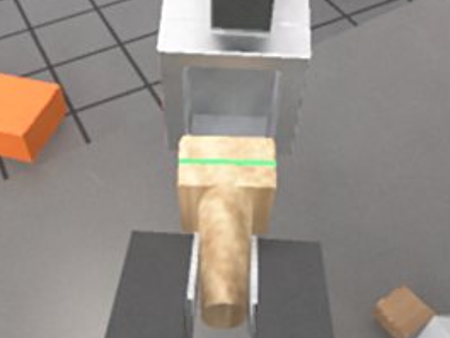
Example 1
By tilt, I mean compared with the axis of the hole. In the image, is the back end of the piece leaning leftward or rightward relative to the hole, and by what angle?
Rightward, 2°
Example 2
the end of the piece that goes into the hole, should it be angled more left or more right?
right
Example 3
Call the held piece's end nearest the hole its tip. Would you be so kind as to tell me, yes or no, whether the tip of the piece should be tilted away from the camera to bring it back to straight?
Yes
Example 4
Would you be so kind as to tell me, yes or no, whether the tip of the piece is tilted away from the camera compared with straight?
No
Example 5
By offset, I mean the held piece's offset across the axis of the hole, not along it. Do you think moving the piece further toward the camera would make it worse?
Yes
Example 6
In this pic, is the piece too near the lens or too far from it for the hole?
Too near
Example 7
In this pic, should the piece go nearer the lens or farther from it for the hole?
Farther
